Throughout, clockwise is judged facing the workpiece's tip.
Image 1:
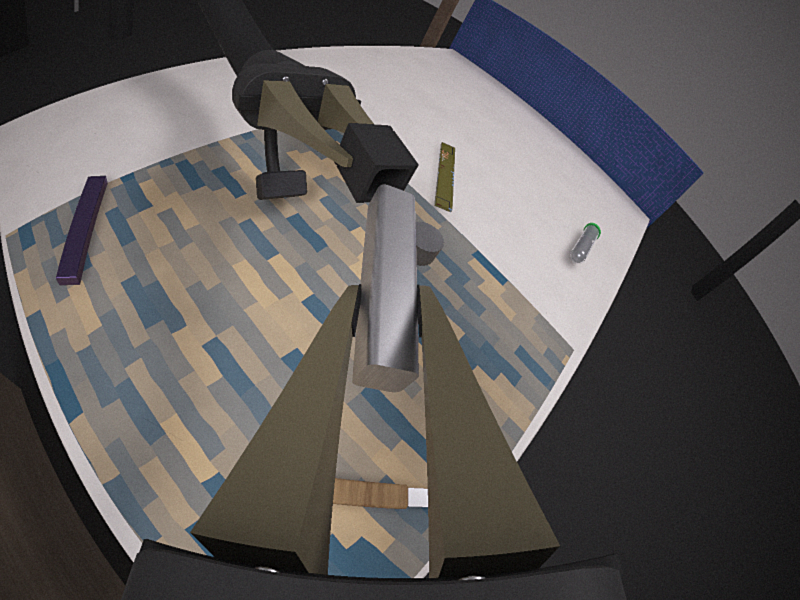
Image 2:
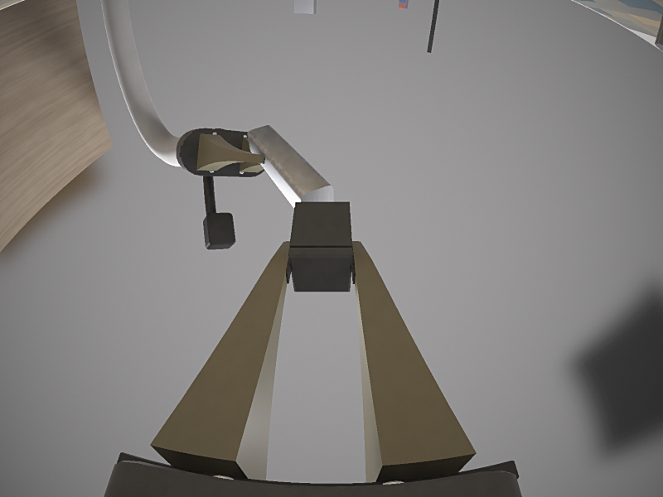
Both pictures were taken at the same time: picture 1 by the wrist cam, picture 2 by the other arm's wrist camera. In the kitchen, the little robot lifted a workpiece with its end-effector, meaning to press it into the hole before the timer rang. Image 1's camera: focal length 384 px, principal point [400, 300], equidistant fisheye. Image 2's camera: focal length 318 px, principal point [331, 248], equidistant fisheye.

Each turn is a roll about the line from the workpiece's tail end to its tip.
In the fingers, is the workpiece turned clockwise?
no
